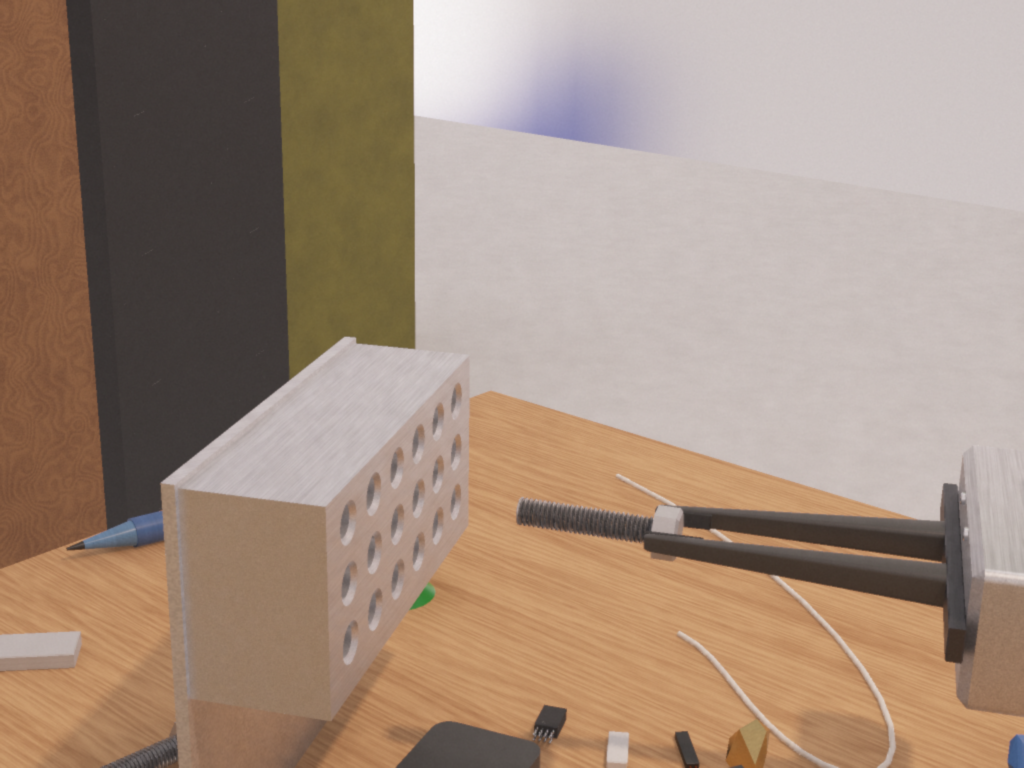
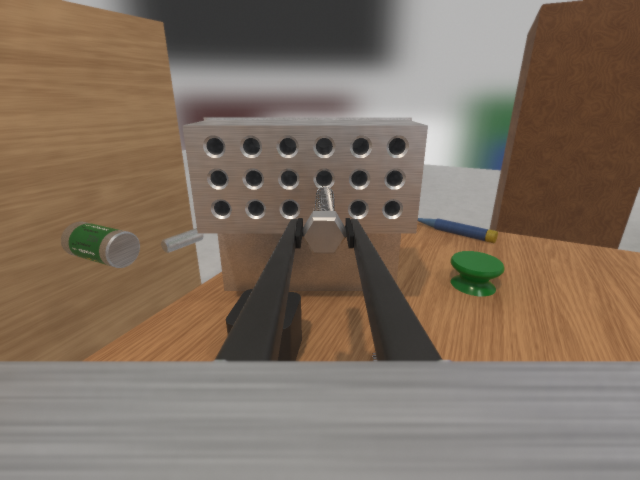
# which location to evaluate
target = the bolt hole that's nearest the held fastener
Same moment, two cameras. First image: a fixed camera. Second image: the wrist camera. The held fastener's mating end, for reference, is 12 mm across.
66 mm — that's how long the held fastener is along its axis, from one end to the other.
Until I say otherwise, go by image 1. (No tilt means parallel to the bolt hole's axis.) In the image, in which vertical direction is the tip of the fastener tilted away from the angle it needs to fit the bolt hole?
Up
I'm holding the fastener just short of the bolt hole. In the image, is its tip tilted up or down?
Up
